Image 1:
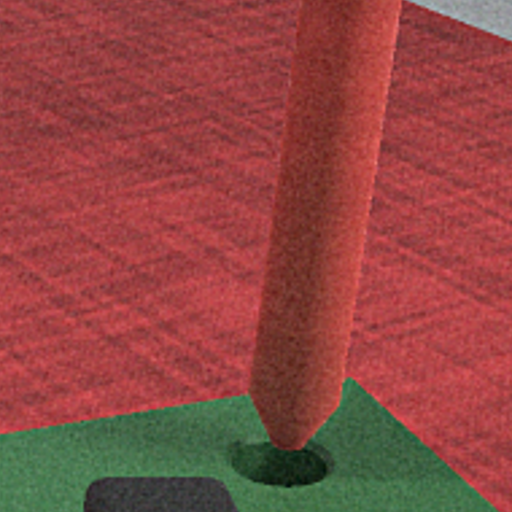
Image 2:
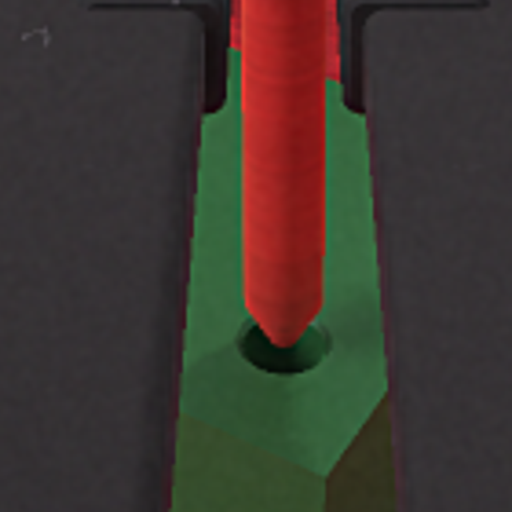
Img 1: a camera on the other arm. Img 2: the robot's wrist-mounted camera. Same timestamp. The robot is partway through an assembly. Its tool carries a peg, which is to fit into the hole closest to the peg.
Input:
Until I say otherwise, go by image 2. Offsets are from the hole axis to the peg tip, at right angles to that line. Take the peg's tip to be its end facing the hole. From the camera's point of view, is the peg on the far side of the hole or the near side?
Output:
The near side
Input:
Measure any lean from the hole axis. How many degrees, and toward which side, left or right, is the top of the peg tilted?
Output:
2 degrees, left
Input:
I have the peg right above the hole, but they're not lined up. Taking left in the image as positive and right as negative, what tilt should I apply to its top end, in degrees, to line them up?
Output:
-2°
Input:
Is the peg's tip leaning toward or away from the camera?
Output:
It's leaning away from the camera.
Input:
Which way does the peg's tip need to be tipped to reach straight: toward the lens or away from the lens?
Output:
Toward the lens, by 2°.
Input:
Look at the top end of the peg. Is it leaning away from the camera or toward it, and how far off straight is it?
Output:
Toward the camera, 2 degrees
